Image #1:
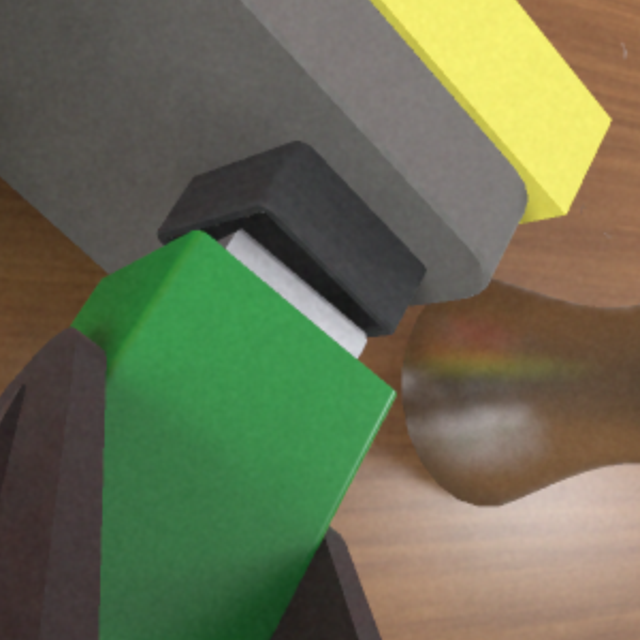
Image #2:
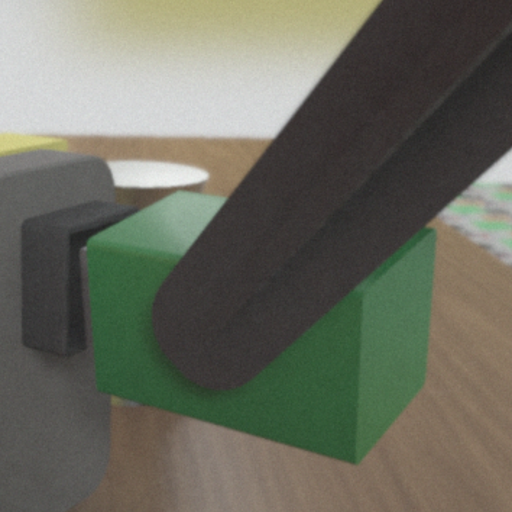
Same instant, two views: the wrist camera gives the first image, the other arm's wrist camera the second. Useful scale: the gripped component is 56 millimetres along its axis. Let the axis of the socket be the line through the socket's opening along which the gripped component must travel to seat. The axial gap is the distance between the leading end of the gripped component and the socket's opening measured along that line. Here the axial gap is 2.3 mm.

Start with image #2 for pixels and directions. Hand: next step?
Twist the gripped component 8° clockwise, as seen from its tail end. Then slide it straight in.
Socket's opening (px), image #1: [269, 283]
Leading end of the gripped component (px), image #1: [261, 297]
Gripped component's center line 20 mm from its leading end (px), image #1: [185, 424]
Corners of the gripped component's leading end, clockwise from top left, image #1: [167, 265], [242, 228], [365, 332], [278, 356]
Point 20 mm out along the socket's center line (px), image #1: [194, 408]
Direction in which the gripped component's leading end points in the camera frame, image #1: [0.50, -0.78, 0.38]
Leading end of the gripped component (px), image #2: [114, 283]
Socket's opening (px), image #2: [104, 280]
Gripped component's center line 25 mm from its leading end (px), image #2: [229, 307]
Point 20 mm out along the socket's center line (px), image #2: [193, 299]
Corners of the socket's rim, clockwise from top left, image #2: [70, 235], [137, 215], [134, 320], [69, 349]
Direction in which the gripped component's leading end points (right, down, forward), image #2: [-0.82, -0.19, 0.55]
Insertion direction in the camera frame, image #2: [-0.82, -0.19, 0.55]
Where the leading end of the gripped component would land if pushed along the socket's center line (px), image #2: [104, 281]
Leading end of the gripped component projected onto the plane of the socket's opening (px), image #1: [269, 284]
